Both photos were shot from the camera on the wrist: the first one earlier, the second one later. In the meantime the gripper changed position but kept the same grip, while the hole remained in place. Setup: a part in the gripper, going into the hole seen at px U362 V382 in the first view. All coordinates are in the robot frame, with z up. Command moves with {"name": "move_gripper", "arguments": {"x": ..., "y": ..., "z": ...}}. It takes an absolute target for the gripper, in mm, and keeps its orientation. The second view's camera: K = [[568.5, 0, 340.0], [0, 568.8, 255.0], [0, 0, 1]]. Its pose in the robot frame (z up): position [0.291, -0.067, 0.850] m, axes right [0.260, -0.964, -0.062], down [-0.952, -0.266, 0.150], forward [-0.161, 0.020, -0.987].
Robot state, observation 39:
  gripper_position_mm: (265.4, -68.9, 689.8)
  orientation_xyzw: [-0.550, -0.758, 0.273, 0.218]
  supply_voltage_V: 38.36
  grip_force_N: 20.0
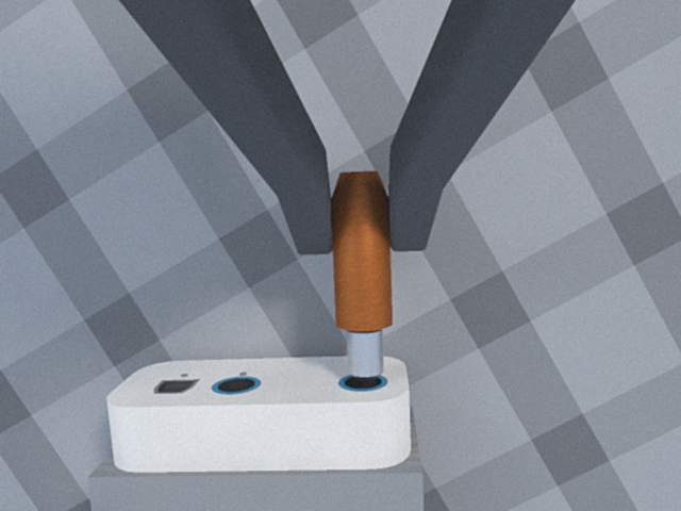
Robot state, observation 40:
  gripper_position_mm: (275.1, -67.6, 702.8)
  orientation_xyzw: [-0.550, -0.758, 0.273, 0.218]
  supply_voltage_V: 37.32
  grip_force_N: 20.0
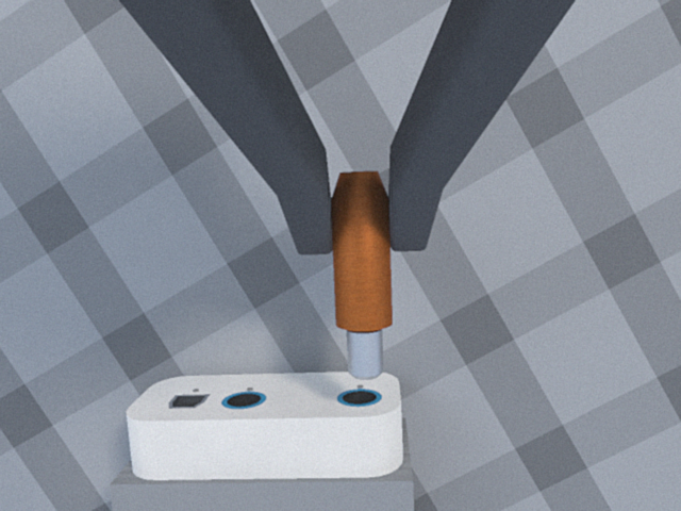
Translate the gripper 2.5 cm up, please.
{"name": "move_gripper", "arguments": {"x": 275.1, "y": -67.6, "z": 727.8}}

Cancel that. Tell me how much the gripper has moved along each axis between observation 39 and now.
(9.7, 1.3, 13.0)
